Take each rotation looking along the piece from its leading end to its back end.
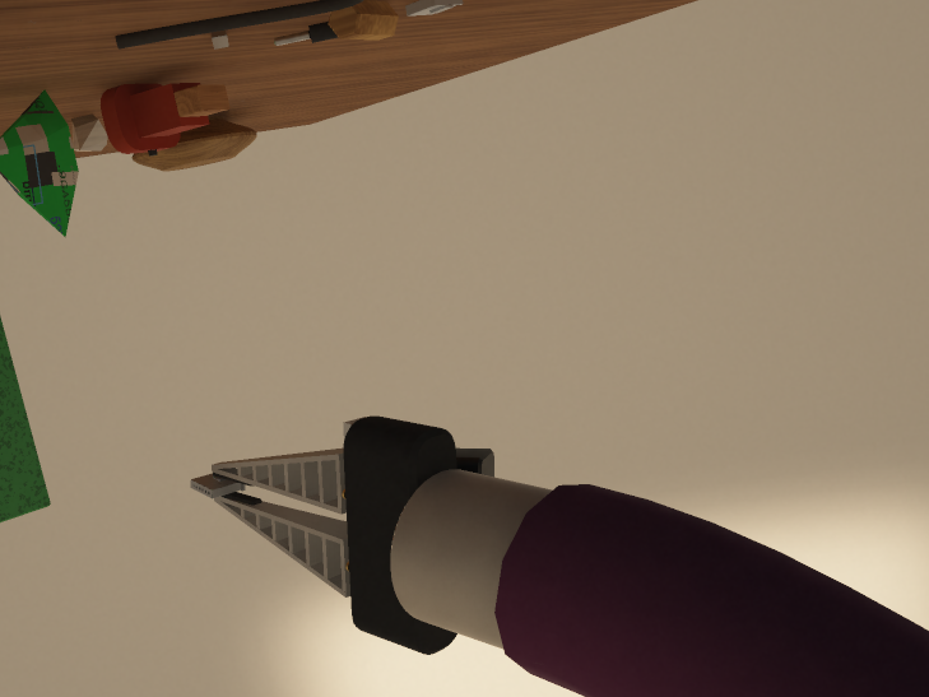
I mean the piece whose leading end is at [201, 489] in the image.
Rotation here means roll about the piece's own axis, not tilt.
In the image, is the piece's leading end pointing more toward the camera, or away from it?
Toward
